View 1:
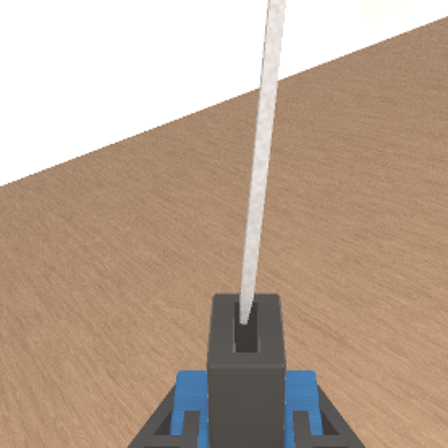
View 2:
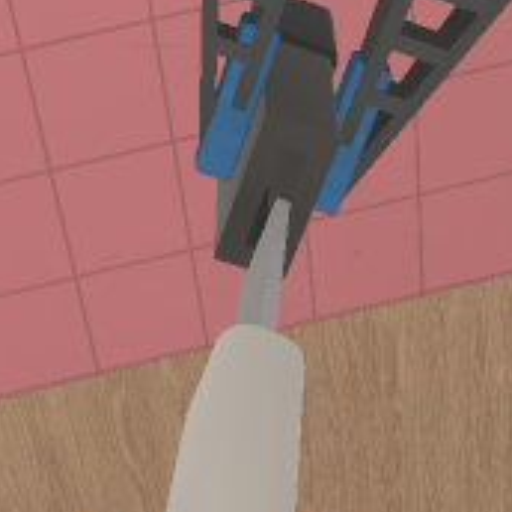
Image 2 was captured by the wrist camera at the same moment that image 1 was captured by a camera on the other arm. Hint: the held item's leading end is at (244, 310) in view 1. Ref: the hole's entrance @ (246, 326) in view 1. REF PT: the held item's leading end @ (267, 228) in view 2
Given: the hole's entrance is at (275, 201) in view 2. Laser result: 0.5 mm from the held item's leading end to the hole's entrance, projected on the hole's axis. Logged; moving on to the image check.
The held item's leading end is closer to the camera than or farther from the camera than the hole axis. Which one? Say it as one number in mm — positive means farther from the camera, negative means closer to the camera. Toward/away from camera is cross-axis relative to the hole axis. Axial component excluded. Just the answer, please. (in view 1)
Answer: 5.0
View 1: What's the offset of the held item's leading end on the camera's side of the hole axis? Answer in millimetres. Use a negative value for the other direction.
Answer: -5.0
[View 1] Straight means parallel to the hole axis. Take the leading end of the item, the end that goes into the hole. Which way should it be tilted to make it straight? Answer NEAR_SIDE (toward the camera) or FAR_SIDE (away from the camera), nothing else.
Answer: NEAR_SIDE
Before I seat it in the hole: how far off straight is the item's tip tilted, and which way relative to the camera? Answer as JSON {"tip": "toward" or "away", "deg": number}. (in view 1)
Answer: {"tip": "away", "deg": 4}
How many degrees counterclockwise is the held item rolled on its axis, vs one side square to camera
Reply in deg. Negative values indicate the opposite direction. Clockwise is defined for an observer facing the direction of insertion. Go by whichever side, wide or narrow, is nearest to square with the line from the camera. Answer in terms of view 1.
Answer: 1
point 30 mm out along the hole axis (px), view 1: (246, 162)
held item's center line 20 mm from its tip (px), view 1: (254, 211)
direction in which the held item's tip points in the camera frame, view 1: [-0.09, 0.80, 0.59]
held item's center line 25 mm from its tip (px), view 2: (259, 283)
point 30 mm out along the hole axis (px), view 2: (278, 284)
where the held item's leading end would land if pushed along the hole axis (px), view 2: (267, 227)
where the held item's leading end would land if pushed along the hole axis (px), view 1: (244, 313)
